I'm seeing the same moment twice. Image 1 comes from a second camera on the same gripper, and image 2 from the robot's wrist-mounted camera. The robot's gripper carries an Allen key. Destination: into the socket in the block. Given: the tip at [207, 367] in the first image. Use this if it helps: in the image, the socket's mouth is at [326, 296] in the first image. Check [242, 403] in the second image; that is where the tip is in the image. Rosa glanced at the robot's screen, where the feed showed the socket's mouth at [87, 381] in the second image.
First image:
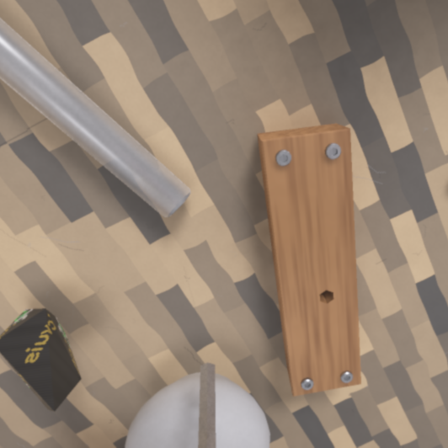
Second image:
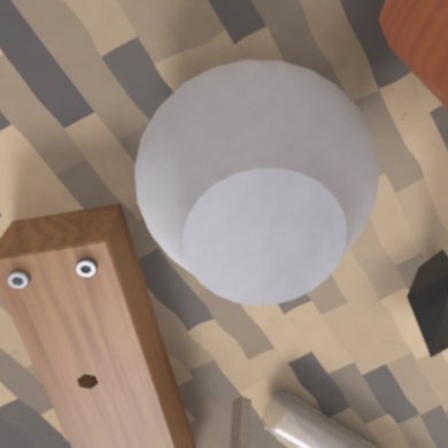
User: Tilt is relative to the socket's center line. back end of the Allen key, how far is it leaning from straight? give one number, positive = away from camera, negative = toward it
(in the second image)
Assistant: -9°
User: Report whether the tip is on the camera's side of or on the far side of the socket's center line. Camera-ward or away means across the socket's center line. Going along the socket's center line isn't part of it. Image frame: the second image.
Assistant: Camera's side
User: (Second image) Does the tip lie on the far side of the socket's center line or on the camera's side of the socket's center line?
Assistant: Camera's side
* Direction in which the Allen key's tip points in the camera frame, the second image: [-0.12, -0.23, 0.97]
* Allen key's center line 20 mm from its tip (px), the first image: [207, 440]
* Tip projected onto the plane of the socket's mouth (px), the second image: [241, 339]
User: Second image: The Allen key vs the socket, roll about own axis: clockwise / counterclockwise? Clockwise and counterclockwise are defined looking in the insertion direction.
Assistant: Clockwise
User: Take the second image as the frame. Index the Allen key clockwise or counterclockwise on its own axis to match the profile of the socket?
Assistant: Counterclockwise
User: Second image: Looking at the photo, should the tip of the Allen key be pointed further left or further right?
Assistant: It should be pointed further left.
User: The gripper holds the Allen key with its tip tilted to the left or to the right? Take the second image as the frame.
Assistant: The tip is tilted to the right.
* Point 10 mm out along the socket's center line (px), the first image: [334, 314]
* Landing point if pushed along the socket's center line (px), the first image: [211, 327]
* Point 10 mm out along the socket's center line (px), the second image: [75, 418]
